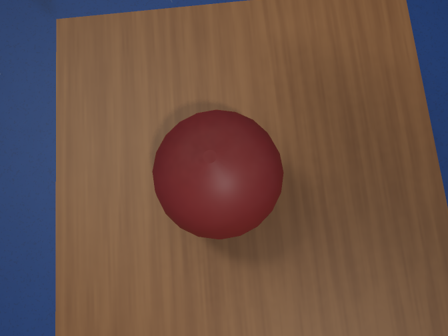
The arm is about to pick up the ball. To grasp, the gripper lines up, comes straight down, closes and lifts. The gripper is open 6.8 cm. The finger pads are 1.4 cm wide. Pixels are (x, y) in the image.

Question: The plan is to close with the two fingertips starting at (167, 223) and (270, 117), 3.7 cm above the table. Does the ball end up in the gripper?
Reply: Yes.
